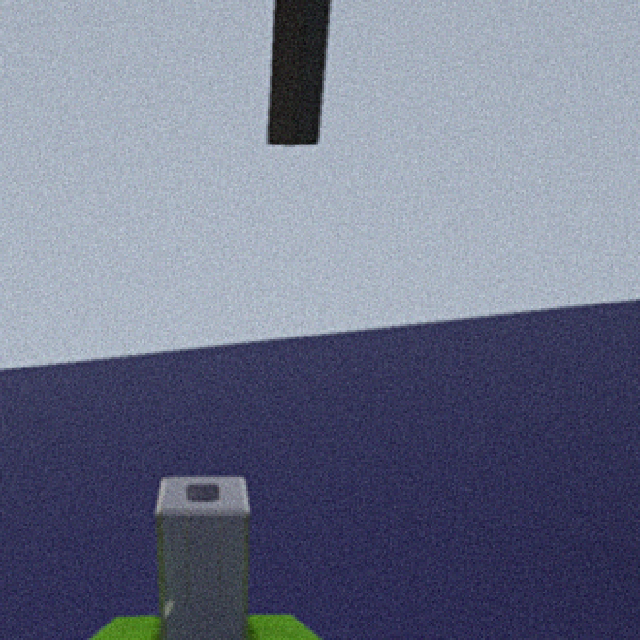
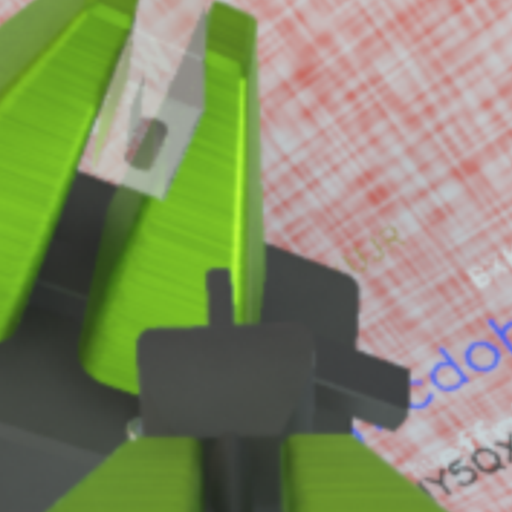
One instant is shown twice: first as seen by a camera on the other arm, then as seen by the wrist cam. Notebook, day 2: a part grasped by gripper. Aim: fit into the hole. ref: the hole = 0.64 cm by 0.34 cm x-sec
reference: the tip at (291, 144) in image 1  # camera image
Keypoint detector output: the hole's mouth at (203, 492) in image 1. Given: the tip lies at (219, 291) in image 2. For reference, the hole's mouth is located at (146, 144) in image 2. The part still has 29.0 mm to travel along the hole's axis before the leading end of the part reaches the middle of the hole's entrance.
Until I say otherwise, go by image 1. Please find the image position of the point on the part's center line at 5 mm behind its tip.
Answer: (297, 72)
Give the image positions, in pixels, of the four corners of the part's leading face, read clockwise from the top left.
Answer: (263, 144), (295, 142), (322, 144), (288, 146)
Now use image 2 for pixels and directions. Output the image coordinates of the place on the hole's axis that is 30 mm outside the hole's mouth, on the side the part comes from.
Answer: (132, 291)
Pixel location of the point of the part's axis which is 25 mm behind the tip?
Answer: (229, 464)
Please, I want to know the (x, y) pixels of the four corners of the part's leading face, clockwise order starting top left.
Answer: (205, 266), (232, 265), (233, 315), (207, 316)
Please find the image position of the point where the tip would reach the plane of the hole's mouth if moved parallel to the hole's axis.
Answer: (220, 150)
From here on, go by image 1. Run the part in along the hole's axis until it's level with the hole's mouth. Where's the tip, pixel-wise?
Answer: (280, 484)
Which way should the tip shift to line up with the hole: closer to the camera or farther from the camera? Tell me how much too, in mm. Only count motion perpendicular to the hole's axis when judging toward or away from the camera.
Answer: Closer, 3.0 mm
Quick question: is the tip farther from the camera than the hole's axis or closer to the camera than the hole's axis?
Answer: Farther
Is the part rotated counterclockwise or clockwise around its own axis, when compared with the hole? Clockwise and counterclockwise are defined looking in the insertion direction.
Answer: Counterclockwise
